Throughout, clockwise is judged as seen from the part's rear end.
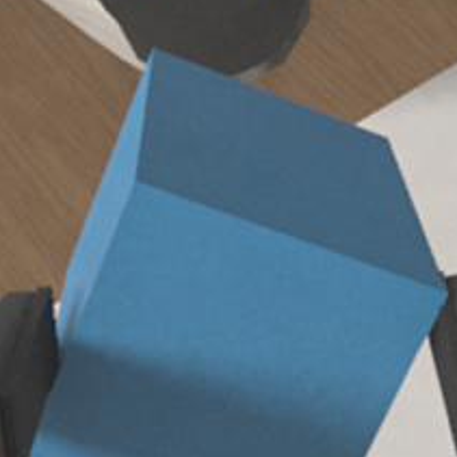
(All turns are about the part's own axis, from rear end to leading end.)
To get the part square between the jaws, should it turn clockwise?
no

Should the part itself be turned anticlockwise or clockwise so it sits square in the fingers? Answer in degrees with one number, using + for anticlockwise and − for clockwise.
+25
